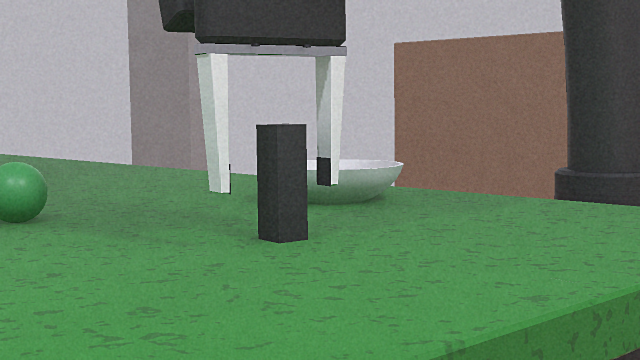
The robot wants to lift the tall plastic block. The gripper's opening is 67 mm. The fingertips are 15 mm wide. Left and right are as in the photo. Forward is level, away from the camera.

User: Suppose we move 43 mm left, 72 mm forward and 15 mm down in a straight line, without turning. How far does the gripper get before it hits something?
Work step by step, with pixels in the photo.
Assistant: Path of the gripper's tip: (275, 189) to (216, 200)
Height above the table: 32 mm to 17 mm
Nothing is in the way.
Answer: All the way
